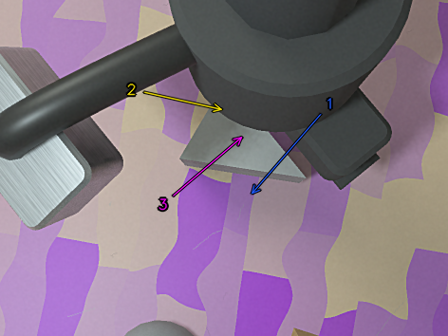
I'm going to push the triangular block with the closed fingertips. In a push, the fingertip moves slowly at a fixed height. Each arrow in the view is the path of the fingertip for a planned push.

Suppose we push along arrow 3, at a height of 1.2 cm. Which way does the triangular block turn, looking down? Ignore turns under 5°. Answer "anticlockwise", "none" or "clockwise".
clockwise
